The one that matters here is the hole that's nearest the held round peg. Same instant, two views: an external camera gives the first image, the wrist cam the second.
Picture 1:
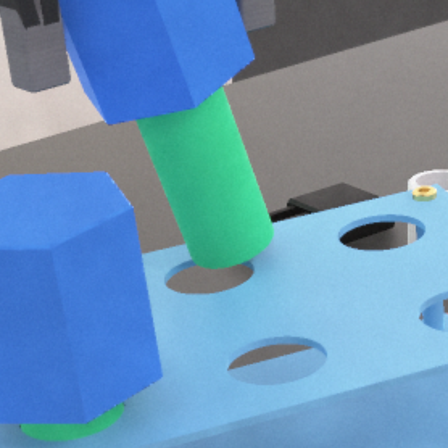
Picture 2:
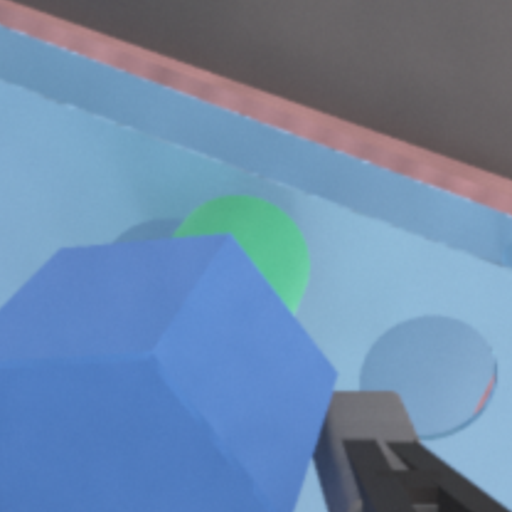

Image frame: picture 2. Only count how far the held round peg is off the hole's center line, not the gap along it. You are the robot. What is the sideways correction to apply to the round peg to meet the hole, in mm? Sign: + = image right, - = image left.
-10.0 mm

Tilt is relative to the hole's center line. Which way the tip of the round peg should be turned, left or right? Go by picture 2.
It should be turned to the left.

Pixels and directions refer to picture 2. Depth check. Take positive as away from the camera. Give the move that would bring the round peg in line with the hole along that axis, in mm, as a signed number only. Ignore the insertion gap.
+3.5

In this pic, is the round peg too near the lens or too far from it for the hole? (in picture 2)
Too near

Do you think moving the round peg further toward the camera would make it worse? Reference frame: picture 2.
Yes
